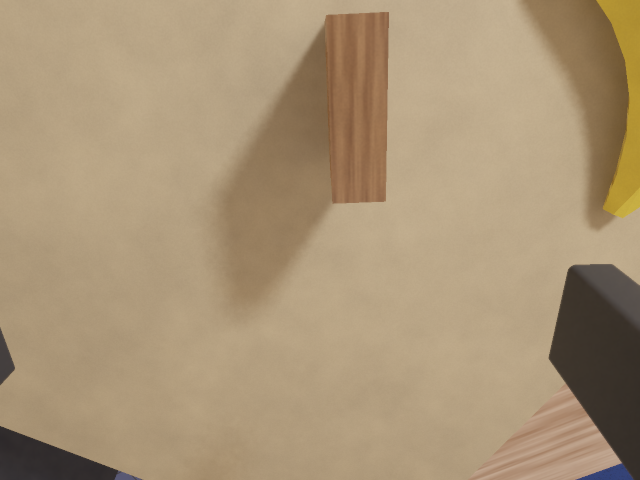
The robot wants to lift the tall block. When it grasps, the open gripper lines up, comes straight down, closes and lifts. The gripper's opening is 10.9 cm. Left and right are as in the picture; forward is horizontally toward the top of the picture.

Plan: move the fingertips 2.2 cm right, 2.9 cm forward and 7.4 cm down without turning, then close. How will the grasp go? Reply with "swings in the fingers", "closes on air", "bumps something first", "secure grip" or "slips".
secure grip

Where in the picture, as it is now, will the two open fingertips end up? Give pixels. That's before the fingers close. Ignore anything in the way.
(193, 114) and (535, 106)

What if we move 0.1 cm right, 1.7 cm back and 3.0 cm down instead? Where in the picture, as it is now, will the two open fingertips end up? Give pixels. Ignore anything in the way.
(94, 312) and (496, 304)
